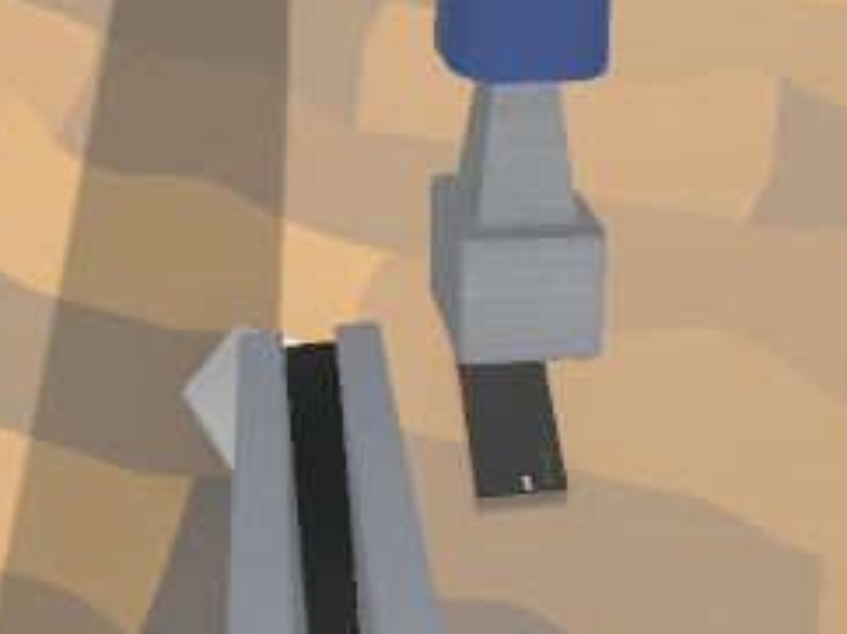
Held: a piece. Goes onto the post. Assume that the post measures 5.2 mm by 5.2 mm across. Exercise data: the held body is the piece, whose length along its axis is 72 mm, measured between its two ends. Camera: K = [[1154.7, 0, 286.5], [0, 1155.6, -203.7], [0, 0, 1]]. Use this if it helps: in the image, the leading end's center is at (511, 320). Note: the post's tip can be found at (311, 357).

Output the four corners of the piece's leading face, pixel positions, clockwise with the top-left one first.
(427, 286), (557, 279), (605, 359), (459, 367)
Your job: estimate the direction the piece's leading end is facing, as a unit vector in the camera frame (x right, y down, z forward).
[0.00, 0.99, 0.12]
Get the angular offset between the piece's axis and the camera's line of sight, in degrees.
59 degrees
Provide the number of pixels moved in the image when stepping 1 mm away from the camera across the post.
5.8
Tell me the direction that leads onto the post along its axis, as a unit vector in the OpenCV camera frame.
[0.08, 0.99, 0.08]
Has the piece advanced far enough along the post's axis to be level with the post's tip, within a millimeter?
yes
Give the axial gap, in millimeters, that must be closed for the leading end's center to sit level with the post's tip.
1 mm
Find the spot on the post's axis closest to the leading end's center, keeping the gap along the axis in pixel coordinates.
(310, 348)
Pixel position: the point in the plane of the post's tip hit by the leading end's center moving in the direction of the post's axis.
(512, 330)
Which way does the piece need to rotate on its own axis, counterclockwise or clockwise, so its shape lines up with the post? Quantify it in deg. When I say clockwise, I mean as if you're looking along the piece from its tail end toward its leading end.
clockwise, 4 degrees
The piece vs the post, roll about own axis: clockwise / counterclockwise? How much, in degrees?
counterclockwise, 4 degrees
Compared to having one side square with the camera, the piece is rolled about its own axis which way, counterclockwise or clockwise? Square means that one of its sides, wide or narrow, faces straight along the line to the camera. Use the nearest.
counterclockwise
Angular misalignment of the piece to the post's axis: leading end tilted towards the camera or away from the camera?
away
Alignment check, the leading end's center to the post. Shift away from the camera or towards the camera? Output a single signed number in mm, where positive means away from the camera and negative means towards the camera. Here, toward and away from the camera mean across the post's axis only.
-3
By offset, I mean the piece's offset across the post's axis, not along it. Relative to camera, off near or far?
Far
